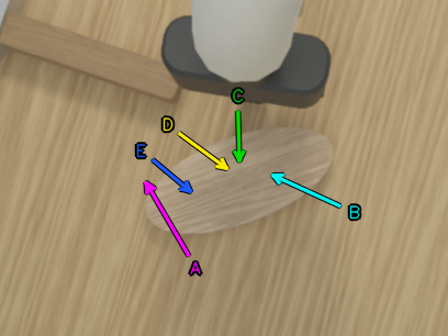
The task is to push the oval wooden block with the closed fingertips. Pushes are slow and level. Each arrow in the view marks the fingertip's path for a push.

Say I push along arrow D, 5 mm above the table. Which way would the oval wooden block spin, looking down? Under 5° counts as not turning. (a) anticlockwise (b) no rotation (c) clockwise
b
